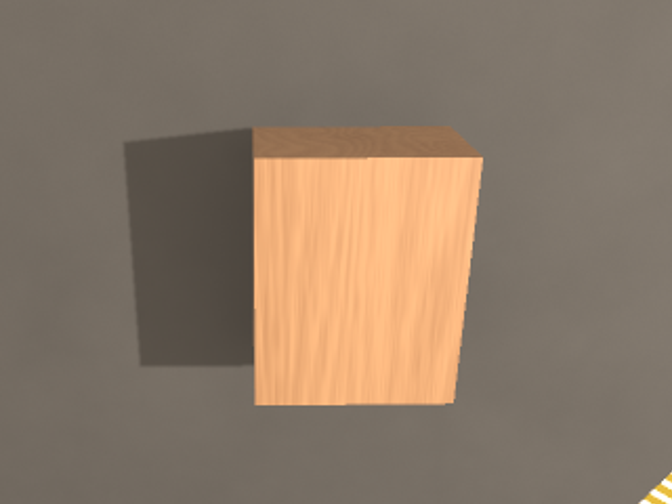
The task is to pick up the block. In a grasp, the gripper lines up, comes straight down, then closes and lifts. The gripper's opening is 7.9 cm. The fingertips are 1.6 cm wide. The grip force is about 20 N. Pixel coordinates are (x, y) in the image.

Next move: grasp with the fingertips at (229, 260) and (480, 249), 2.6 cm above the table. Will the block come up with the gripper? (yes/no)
yes
